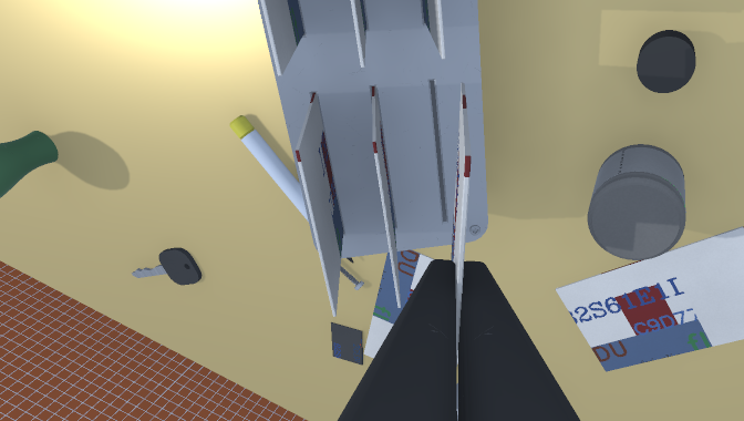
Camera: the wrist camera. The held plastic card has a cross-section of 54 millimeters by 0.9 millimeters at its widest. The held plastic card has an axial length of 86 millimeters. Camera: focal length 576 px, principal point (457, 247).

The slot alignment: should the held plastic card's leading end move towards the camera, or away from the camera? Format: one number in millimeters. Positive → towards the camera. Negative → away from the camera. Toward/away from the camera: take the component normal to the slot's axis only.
-7
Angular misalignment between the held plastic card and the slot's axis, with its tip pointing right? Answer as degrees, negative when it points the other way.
5
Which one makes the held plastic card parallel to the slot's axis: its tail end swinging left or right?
Right
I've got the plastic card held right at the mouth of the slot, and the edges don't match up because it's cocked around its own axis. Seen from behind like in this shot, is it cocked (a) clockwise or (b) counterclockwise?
a
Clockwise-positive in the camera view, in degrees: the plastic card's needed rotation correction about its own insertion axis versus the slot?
-8°
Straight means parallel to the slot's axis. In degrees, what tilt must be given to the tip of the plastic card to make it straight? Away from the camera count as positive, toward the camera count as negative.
-10°
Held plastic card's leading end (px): (457, 174)
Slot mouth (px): (439, 156)
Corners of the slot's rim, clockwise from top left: (430, 83), (434, 82), (447, 220), (443, 220)
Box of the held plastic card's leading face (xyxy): [451, 87, 464, 252]
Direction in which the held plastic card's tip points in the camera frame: [0.00, -0.39, 0.92]
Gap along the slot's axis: 36 mm
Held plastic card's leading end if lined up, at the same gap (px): (450, 199)
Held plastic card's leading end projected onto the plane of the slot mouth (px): (444, 134)
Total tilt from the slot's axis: 11°
